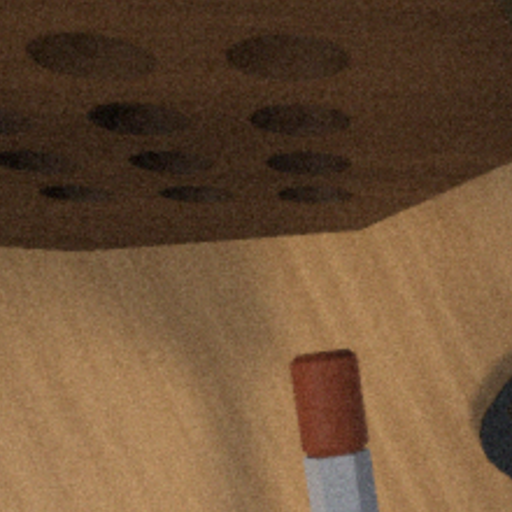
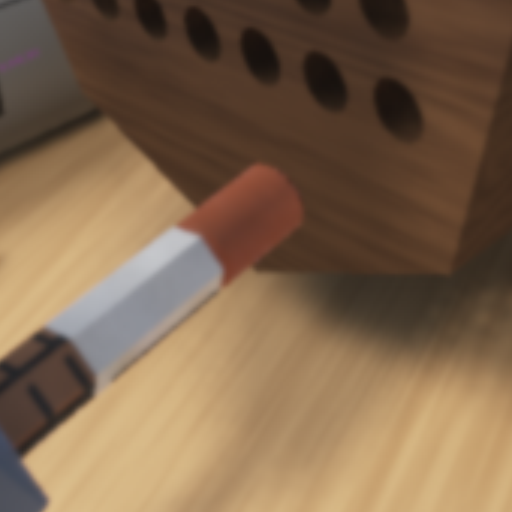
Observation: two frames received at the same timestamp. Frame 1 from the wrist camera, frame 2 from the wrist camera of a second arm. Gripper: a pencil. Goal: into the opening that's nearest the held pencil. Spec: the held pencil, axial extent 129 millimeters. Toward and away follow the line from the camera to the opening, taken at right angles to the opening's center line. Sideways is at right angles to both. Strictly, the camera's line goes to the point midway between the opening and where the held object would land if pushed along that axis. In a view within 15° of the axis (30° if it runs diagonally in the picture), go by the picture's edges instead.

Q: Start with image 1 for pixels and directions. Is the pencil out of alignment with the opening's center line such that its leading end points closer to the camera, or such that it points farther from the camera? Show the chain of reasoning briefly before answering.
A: If it were straight, the pencil would be seen about 87° from end-on
It's seen about 91° from end-on
Its rear end leans 91 - 87 = 4° farther from the camera, so its leading end points closer to the camera
Answer: closer

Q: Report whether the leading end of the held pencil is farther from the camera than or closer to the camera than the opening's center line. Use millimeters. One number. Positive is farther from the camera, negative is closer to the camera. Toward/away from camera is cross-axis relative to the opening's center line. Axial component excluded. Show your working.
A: Image 1: leading end at [322, 351], opening at [314, 195]
Image 2: leading end at [280, 191], opening at [397, 110]
Let g be the gap along the axis, d the offset away from image 1's camera, and s the offset to the right in image 1
s ≈ 0.9 mm
In image 1 it looks 19.1 mm out along the axis: 0.97 g + 0.22 d = 19.1
In image 2 it looks 1.5 mm across the axis (down is positive): 0.8 d + 0.59 s = 1.5
Solving: g = 19.4 mm, d = 1.2 mm
Answer: 1.2

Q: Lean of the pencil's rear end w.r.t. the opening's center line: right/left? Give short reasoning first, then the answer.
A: Leading end at [322, 351]
10 mm back along its center line: [333, 430]
If it were straight, that would be at [322, 431]
The difference has a component of 11.1 px right
At about 7.9 px/mm, that's 11.1 / 7.9 = 1.4 mm
Its rear end leans asin(1.4 / 10) = 8° that way, so its leading end points left
Answer: right
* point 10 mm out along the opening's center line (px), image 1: [315, 276]
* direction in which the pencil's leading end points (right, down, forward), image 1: [-0.14, -0.99, -0.10]
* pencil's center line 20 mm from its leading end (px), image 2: [143, 302]
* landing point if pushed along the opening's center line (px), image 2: [403, 121]
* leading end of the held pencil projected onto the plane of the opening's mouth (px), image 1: [322, 197]
